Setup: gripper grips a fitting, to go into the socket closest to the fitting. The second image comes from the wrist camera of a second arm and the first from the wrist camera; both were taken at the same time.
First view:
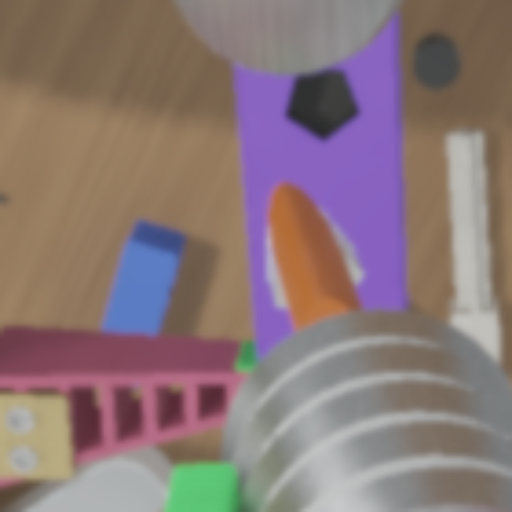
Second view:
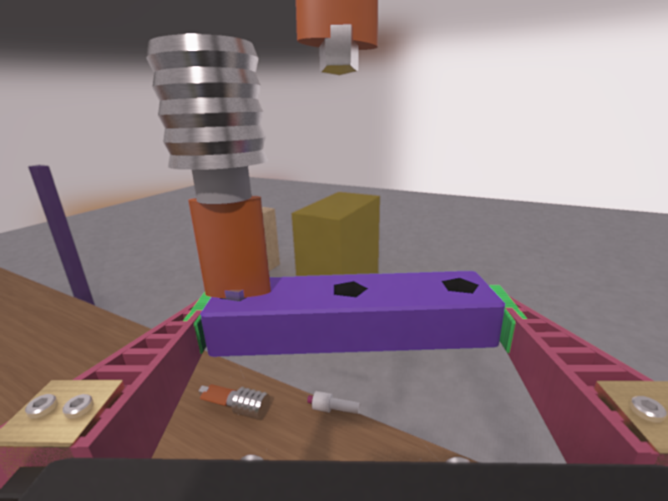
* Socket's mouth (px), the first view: [321, 103]
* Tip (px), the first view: [305, 247]
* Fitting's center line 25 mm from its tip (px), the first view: [334, 333]
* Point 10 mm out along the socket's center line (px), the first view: [320, 121]
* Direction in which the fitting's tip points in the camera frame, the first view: [-0.12, -0.42, 0.90]
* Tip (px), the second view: [338, 70]
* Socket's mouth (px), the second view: [349, 289]
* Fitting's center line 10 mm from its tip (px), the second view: [338, 30]
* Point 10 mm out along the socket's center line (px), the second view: [348, 262]
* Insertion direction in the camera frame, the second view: [0.03, 0.93, 0.36]
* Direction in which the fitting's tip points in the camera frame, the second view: [0.01, 0.98, 0.20]
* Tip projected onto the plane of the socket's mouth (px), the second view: [344, 289]
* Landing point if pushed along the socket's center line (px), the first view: [320, 93]
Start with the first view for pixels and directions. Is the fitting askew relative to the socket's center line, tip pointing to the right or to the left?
Left
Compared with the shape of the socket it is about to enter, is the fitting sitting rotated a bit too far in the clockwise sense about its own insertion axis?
No
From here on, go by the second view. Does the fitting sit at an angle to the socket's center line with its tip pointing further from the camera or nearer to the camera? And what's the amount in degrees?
9° nearer
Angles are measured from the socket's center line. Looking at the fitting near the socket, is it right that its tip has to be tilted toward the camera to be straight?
No
